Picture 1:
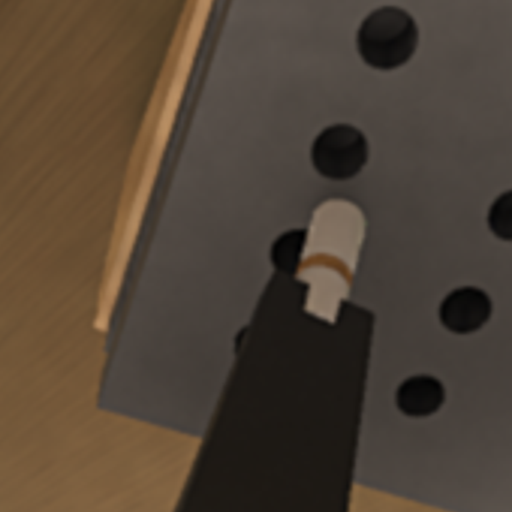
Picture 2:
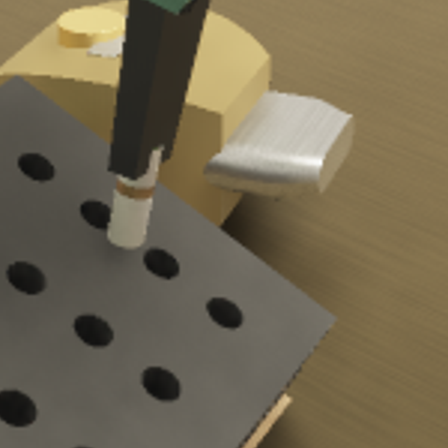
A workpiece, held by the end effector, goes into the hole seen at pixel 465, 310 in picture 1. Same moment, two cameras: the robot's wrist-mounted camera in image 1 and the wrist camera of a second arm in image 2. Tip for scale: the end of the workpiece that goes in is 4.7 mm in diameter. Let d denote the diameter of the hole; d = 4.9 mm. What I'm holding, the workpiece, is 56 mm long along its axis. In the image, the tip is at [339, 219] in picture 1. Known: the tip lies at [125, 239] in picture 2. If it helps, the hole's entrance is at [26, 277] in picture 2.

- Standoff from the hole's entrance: 1 mm
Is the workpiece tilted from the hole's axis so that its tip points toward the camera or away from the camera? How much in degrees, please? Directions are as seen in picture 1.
13° toward
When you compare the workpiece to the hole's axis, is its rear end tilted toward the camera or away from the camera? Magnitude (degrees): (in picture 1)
13° away
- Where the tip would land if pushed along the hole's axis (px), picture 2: [121, 246]
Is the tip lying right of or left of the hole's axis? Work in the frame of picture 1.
Left
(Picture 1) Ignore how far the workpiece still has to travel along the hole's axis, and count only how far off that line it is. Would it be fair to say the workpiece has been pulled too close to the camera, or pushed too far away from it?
pulled
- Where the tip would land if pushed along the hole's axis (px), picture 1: [339, 212]
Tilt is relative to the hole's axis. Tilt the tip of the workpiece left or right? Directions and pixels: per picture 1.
Left
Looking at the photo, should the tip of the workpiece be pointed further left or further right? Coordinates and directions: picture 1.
It should be pointed further left.
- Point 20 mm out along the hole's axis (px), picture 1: [493, 432]
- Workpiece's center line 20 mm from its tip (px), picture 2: [153, 92]
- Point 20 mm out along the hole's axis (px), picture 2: [91, 159]
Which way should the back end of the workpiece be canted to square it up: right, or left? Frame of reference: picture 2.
It should be canted right.
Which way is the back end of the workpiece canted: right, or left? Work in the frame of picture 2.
It's canted left.
